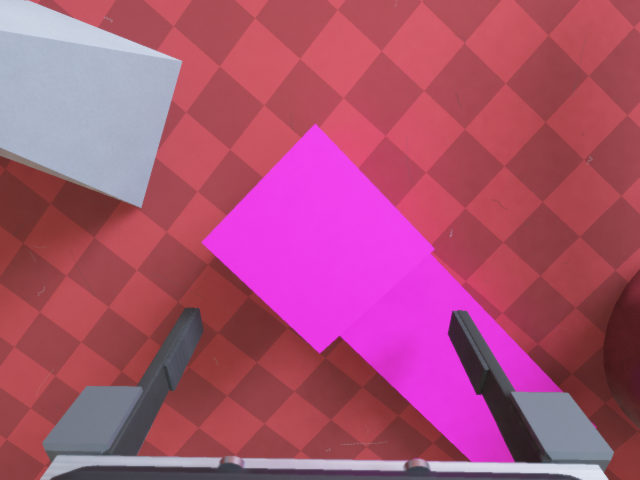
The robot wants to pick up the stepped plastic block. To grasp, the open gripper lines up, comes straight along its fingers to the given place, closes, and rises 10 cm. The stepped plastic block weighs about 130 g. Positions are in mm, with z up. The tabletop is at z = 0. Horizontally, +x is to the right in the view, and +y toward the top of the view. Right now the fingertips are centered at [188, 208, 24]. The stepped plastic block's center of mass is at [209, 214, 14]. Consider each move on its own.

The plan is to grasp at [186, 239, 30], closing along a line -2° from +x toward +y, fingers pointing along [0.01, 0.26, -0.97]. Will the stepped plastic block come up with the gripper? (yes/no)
yes

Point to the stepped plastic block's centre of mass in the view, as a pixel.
[382, 295]

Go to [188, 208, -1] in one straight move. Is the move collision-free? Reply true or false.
false
